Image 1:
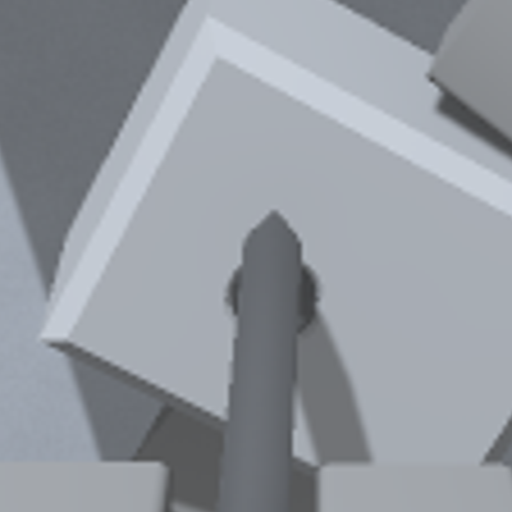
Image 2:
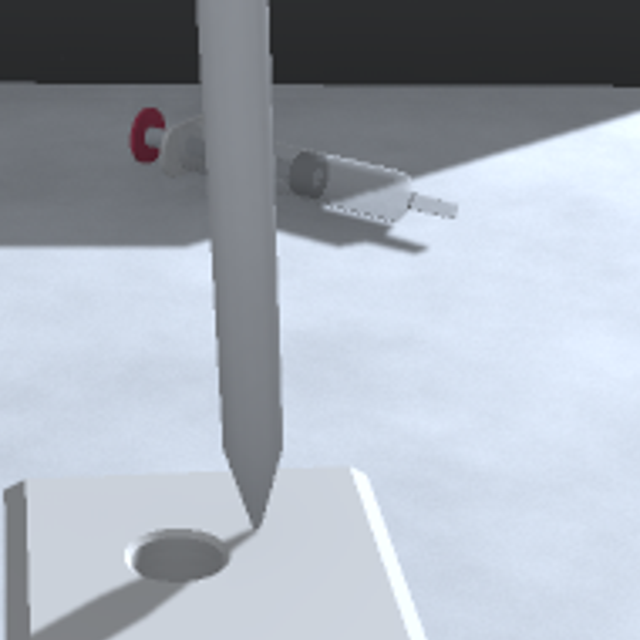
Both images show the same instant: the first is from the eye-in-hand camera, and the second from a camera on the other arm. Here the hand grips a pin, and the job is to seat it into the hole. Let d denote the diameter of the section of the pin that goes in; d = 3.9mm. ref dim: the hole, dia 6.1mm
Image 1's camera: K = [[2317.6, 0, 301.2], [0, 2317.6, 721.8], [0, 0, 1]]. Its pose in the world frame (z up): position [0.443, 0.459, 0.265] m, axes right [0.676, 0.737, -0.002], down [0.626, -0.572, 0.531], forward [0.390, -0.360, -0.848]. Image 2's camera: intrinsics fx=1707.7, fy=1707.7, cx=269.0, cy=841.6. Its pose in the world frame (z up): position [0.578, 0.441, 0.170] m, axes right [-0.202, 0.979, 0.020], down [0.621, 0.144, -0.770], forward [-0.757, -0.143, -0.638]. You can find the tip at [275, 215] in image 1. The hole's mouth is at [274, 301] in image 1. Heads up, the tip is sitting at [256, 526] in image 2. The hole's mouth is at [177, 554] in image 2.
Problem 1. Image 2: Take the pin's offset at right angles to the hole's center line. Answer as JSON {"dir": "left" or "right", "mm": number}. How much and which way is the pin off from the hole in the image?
{"dir": "right", "mm": 5.1}
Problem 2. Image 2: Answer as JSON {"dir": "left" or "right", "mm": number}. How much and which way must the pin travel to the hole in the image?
{"dir": "left", "mm": 5.1}
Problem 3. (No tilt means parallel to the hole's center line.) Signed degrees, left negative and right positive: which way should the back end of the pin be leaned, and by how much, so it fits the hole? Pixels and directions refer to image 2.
+3°
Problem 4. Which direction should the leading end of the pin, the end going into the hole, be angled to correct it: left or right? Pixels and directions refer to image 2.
left
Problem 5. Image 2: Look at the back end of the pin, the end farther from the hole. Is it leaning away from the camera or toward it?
Toward it
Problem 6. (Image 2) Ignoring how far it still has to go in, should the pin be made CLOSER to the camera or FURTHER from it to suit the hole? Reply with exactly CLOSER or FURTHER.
CLOSER
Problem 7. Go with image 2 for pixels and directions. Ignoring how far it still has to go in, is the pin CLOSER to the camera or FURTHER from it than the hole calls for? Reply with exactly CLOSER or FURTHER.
FURTHER
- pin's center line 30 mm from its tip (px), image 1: [259, 426]
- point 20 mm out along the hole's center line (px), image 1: [268, 423]
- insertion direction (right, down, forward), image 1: [0.01, -0.53, 0.85]
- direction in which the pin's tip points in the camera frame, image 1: [0.02, -0.58, 0.82]
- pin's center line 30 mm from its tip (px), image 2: [234, 41]
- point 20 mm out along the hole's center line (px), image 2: [172, 244]
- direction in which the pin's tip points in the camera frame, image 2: [0.04, 0.76, 0.65]
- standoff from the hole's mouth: 0.0002 m
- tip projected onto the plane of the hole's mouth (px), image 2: [256, 528]
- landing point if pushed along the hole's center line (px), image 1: [275, 214]
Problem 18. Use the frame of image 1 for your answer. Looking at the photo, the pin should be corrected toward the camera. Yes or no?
No
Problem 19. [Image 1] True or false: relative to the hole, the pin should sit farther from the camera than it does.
True
